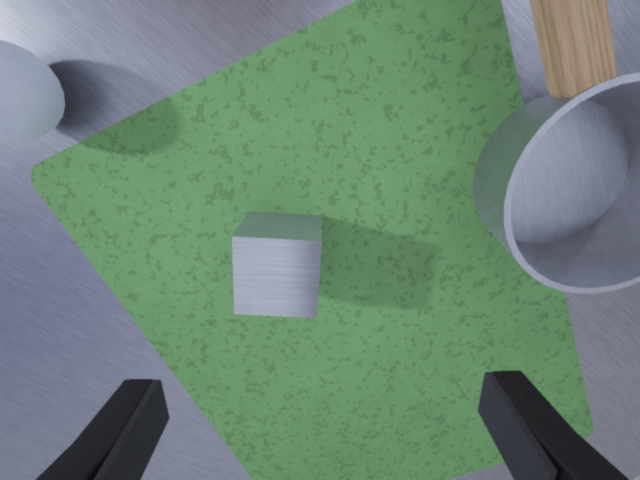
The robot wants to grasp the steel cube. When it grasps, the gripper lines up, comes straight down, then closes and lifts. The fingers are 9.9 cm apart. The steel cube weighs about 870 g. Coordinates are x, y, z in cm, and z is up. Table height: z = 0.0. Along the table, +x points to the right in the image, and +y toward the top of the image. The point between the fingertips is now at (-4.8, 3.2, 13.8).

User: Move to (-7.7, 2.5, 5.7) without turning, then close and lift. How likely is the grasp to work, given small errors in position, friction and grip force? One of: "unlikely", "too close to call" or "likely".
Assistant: unlikely

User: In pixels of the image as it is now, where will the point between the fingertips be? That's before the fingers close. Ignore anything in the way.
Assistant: (267, 290)
